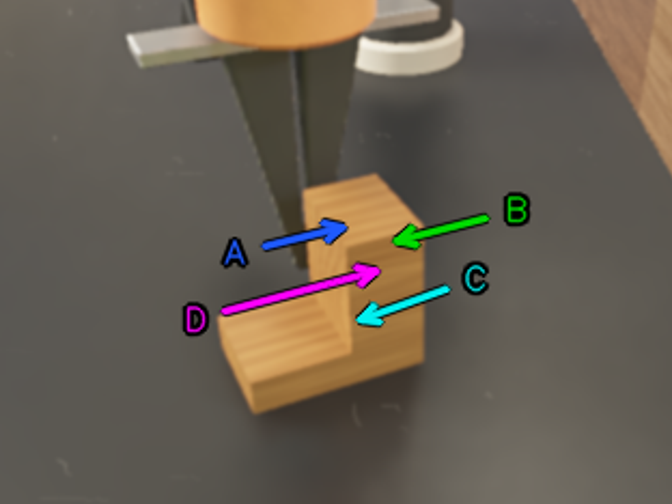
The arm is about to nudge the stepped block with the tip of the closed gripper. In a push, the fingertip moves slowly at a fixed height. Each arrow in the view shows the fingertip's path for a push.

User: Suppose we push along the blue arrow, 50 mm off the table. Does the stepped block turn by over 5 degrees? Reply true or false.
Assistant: true
